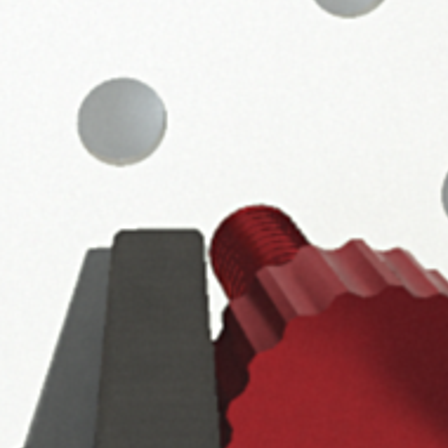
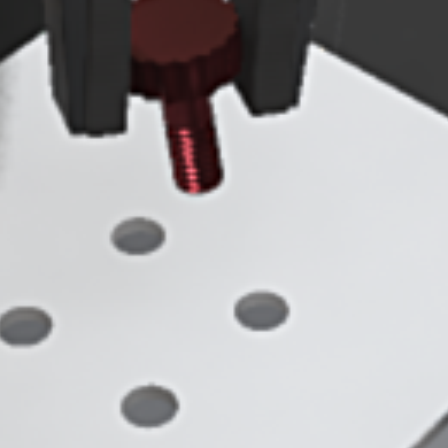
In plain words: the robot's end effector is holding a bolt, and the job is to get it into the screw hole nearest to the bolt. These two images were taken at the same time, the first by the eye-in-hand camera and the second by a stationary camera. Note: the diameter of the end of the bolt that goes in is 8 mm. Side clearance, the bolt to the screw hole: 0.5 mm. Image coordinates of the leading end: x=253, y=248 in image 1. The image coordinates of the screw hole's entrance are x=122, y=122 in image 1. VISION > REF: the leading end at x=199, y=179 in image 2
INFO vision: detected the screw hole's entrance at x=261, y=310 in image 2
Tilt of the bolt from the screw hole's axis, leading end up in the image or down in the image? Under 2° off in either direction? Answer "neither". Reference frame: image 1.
up

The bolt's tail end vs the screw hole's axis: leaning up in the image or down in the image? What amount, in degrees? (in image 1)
down, 4°

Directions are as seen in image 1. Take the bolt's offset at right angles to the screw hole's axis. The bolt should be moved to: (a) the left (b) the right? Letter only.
a

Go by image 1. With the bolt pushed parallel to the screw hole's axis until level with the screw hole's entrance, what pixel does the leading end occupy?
x=205, y=162

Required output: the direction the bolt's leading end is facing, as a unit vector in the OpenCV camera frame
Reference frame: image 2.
[0.03, 0.72, 0.69]

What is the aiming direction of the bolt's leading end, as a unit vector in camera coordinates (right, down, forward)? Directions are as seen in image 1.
[-0.22, -0.19, 0.96]

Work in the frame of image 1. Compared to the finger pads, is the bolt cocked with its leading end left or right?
left

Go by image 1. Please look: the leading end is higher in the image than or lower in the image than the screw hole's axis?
lower

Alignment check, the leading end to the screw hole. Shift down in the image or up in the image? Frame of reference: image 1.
up

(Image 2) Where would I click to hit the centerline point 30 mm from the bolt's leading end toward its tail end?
x=173, y=24

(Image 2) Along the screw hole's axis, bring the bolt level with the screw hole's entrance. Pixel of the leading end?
x=204, y=303

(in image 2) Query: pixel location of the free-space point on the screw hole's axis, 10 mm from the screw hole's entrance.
x=260, y=267

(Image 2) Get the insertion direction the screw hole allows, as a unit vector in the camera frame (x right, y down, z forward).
[-0.07, 0.69, 0.72]

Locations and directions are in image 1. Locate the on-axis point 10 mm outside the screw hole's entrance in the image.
x=131, y=146

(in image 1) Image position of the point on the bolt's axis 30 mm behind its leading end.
x=374, y=431

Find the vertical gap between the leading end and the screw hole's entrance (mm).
27.8 mm

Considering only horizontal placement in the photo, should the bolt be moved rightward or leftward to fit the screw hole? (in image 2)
It should be moved rightward.

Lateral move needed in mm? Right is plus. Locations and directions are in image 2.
9.2 mm
